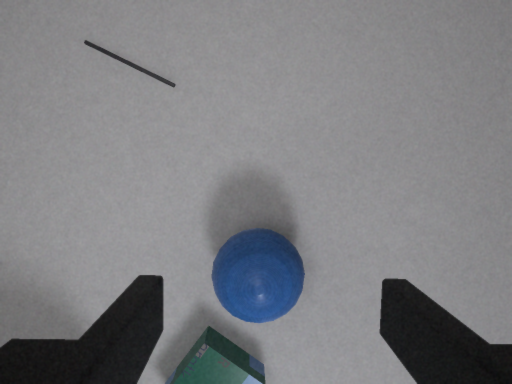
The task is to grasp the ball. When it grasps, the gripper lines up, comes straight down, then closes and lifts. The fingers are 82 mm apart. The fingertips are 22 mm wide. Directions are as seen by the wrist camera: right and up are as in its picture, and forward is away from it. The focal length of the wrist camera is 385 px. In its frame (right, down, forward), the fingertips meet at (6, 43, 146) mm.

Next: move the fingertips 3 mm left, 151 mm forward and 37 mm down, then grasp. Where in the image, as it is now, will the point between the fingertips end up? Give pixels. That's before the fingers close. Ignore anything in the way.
(260, 295)

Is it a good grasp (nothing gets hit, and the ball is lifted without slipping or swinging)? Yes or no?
Yes

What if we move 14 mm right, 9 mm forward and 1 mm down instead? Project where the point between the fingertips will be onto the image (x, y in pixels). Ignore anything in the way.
(305, 302)

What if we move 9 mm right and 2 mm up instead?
(295, 298)

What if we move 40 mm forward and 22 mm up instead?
(268, 234)

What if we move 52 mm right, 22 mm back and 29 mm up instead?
(437, 235)

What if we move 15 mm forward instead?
(270, 294)

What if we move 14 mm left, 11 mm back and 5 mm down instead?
(233, 328)

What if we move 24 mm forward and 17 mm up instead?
(270, 249)

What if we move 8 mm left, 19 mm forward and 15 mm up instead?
(252, 258)
